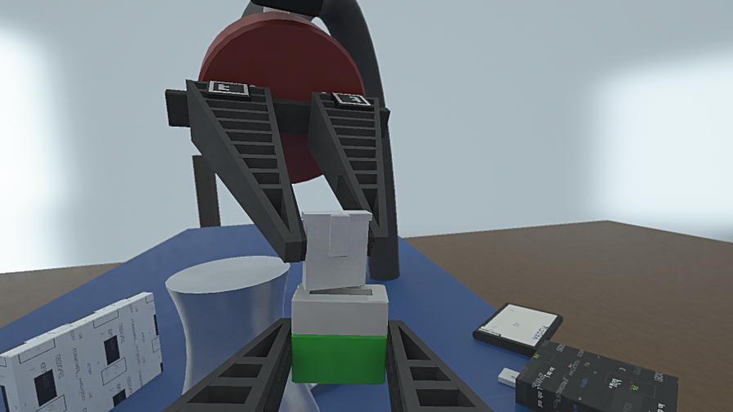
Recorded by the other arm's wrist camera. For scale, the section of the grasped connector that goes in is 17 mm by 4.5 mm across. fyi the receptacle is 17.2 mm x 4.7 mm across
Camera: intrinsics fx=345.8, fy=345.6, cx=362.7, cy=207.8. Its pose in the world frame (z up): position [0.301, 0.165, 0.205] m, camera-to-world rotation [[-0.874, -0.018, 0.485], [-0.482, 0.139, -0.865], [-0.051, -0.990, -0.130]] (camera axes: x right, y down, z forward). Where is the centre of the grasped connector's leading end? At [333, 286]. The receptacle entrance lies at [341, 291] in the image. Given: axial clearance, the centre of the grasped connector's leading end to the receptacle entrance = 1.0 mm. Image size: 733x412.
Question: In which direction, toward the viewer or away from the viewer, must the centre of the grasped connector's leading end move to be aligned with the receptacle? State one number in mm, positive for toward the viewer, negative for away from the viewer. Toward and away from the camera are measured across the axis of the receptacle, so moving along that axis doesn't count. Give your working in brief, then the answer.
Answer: Leading end at [333, 286], receptacle at [341, 291]
Gap along the axis ≈ 1.0 mm
Pushed straight in, it lands at [333, 289]
Its miss has a component of 1.9 px away from the viewer
Scale that way ≈ 1.33 px/mm
Offset = 1.9 / 1.33 = 1.4 mm
So: 1.4
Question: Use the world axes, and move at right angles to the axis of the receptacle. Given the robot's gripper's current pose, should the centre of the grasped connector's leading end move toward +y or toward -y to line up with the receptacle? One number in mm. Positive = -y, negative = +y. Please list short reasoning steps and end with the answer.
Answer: Move to the right ≈ 2.1 mm, along [-0.84, -0.54, -0.08]
Move away from the viewer ≈ -1.4 mm, along [0.54, -0.84, 0.01]
y: 2.1 × -0.54 + -1.4 × -0.84 = 0.0 mm
So: 0.0
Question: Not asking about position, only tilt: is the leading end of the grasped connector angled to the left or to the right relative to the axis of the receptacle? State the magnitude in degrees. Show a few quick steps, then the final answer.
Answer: Leading end at [333, 286]
20 mm back along its center line: [337, 216]
If it were straight, that would be at [335, 215]
The difference has a component of 1.7 px to the right
At about 3.68 px/mm, that's 1.7 / 3.68 = 0.5 mm
Its tail end leans asin(0.5 / 20) = 1° that way, so its leading end points to the left
So: 1 degree left
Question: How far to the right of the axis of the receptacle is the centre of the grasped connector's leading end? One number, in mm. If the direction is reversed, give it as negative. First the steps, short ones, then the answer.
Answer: Leading end at [333, 286], receptacle at [341, 291]
Gap along the axis ≈ 1.0 mm
Pushed straight in, it lands at [333, 289]
Its miss has a component of 7.4 px to the left
Scale that way ≈ 3.59 px/mm
Offset = 7.4 / 3.59 = 2.1 mm
So: -2.1
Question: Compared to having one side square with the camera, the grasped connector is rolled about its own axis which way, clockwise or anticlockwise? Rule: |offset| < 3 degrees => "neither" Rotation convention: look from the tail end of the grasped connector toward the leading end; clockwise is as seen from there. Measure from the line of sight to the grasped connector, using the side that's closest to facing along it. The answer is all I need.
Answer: anticlockwise
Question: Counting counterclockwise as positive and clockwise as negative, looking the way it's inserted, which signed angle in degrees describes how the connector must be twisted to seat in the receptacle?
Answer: -20°
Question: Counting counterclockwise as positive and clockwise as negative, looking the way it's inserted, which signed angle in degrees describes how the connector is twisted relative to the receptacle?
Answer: 20°
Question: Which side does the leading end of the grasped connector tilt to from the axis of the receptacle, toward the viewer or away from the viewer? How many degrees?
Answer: 2 degrees away
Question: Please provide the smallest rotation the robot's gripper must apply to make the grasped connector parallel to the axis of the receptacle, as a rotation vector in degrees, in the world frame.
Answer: [1, 2, 0]
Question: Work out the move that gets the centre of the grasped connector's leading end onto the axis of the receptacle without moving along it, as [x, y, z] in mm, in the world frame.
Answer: [-2.5, 0.1, -0.2]
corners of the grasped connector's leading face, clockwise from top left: [302, 285], [359, 280], [365, 286], [305, 291]
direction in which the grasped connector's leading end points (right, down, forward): [-0.06, 0.99, 0.16]
